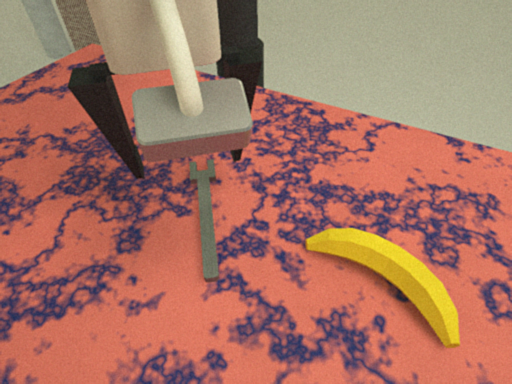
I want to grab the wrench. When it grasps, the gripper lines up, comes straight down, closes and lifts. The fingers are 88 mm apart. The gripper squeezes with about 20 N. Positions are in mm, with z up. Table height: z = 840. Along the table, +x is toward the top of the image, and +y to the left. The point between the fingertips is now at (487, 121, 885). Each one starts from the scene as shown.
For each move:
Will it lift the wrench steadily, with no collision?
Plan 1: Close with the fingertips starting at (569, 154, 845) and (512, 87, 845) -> No.
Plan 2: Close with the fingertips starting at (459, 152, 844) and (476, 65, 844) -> Yes.
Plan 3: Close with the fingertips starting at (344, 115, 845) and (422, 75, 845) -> No.
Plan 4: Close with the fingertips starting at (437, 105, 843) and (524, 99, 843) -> No.
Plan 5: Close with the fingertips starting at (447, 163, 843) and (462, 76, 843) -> Yes.
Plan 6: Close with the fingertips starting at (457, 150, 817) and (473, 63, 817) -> No.
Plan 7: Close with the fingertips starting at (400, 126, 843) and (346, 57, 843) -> No.
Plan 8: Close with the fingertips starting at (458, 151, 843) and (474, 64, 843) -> Yes.
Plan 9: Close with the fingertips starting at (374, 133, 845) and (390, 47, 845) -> Yes.
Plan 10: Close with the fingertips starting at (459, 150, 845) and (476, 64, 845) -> Yes.
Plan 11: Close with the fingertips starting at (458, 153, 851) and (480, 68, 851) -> No.
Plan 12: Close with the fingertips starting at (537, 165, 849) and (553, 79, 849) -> No.
